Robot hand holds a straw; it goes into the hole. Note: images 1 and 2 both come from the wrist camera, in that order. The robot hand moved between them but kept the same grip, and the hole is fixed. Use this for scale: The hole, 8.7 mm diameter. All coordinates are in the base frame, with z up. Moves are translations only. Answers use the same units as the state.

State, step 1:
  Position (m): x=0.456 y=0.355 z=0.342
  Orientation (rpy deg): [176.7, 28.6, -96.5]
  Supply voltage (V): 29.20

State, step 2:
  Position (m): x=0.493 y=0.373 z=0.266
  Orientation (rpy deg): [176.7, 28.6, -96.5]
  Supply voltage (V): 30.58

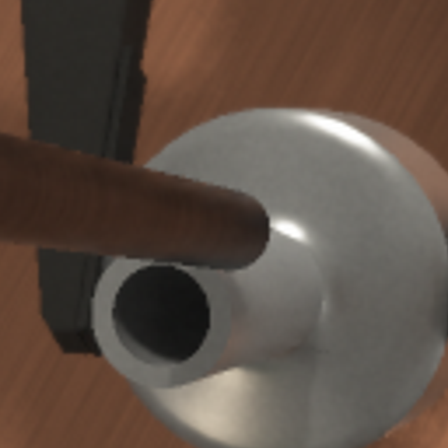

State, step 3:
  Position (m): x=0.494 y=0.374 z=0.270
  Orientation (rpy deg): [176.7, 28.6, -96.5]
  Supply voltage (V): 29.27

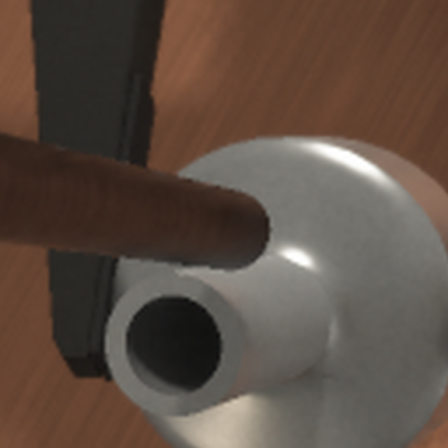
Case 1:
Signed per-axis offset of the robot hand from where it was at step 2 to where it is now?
x=0.001 y=0.001 z=0.004
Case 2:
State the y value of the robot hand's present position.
0.374 m
